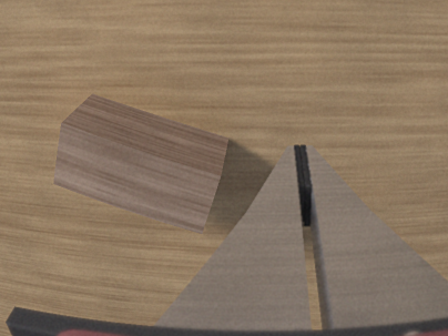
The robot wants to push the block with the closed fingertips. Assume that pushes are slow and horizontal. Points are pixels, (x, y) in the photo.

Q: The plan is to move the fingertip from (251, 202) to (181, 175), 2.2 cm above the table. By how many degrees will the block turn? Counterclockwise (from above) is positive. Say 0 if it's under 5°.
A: 0
